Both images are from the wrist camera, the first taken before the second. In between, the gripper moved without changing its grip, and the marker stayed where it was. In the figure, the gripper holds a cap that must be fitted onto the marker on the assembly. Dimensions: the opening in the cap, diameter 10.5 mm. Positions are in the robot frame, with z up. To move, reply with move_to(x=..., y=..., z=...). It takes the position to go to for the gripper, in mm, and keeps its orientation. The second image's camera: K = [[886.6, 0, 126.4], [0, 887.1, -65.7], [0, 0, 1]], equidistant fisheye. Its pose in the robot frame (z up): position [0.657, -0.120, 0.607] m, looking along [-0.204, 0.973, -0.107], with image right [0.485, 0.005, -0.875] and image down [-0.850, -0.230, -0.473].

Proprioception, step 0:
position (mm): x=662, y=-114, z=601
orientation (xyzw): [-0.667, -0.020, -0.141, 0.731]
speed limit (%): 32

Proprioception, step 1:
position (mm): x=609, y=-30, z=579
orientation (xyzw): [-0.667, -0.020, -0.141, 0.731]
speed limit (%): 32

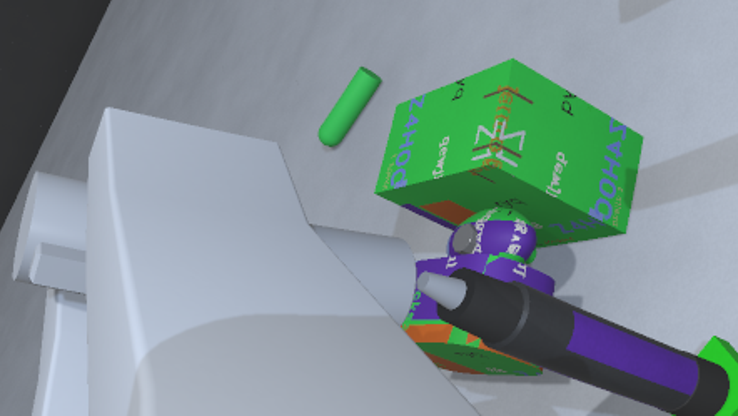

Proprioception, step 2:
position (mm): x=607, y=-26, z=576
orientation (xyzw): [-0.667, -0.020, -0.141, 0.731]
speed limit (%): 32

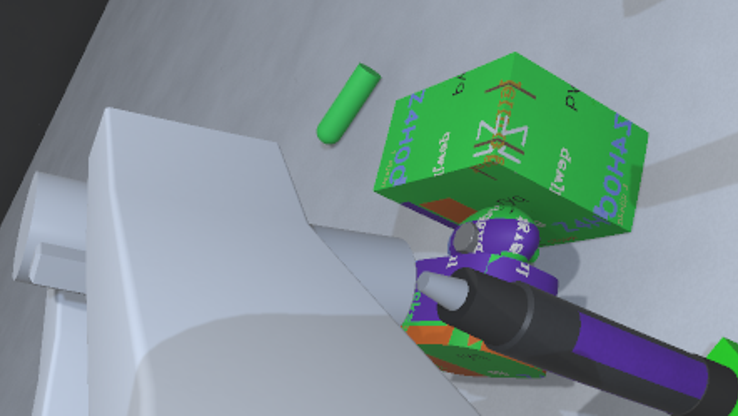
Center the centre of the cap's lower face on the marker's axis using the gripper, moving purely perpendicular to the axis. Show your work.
Now at x=607, y=-26, z=576
Move by x=1, y=4, z=0
x: 607 + 1 = 608
y: -26 + 4 = -22
z: 576 + 0 = 576
Answer: move_to(x=608, y=-22, z=576)
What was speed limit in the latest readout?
32%
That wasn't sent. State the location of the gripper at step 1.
x=609, y=-30, z=579
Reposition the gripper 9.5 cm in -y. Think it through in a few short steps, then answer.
Now at x=607, y=-26, z=576
Move by x=0, y=-95, z=0
x: 607 + 0 = 607
y: -26 - 95 = -121
z: 576 + 0 = 576
Answer: move_to(x=607, y=-121, z=576)
